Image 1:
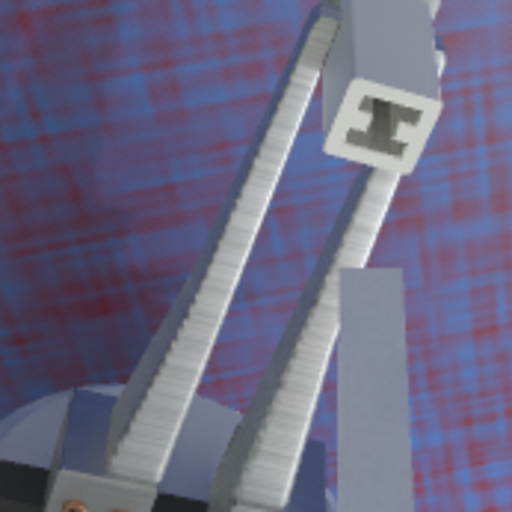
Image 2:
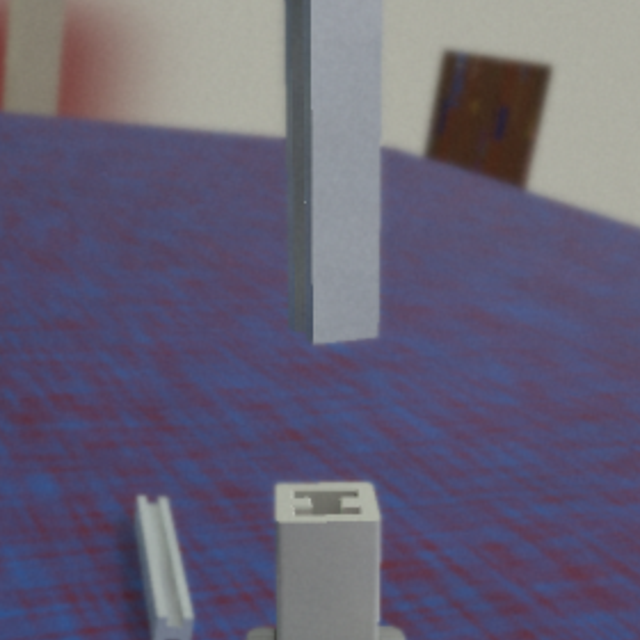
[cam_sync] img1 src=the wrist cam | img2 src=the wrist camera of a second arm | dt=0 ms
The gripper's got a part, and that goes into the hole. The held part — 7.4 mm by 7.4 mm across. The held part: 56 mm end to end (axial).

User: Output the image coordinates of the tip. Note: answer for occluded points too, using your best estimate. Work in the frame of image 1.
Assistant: [370, 291]
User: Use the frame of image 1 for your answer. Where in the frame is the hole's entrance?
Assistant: [382, 127]
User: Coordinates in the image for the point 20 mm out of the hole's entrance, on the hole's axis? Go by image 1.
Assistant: [389, 229]
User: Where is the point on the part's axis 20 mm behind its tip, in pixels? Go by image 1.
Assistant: [372, 422]
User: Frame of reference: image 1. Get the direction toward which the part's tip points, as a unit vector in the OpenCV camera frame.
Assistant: [-0.01, -0.64, 0.77]
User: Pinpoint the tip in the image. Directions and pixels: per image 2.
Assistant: [332, 332]
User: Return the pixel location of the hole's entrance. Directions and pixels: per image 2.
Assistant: [325, 501]
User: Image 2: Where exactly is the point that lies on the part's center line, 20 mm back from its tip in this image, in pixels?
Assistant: [332, 142]
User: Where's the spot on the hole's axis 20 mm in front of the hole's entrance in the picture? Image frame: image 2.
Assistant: [326, 339]
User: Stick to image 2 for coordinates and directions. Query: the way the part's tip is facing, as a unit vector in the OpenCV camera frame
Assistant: [0.02, 0.95, 0.30]
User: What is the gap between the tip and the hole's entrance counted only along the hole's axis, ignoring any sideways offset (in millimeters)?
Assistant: 22.6
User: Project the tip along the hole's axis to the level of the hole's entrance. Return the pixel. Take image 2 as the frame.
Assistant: [331, 526]
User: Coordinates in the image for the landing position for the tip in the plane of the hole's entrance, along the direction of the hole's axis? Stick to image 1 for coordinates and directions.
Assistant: [364, 172]
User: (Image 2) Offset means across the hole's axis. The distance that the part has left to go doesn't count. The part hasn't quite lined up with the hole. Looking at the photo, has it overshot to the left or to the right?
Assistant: It has overshot to the right.
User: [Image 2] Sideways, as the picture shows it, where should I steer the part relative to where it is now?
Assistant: Further left
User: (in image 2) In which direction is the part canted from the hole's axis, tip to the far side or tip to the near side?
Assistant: Far side
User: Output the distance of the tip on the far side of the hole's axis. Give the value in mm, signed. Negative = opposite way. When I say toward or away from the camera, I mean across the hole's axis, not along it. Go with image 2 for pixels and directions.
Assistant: -7.5
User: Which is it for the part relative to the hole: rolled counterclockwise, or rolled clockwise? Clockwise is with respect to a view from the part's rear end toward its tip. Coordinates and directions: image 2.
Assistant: Counterclockwise
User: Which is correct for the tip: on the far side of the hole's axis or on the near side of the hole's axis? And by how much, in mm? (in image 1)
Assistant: 7.1 mm to the far side
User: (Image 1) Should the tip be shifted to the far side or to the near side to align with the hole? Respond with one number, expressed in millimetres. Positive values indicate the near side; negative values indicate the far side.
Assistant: 7.1
